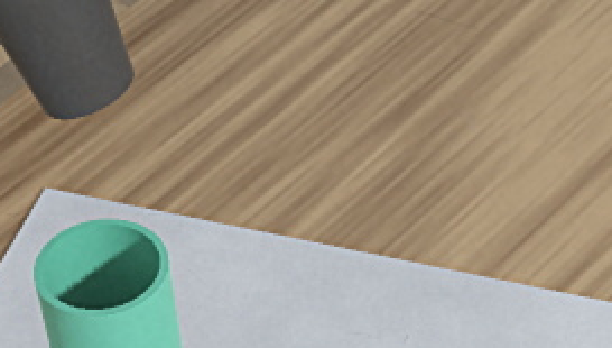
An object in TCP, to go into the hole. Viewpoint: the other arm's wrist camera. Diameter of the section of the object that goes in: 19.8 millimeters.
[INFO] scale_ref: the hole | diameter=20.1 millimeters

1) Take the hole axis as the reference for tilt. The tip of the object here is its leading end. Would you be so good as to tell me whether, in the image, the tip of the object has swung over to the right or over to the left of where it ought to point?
It has swung 13.8° over to the right.
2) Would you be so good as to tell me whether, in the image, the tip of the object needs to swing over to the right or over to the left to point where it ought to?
It needs to swing 13.8° over to the left.
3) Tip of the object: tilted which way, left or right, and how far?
13.8° to the right
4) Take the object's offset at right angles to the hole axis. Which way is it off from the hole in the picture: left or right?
Right
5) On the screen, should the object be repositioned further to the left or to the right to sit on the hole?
It should be repositioned further to the left.
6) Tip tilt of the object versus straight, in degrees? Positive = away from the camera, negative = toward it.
-10.7°
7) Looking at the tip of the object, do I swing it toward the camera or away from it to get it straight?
Away
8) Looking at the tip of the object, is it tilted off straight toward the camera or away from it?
Toward
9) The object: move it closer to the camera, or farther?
Closer
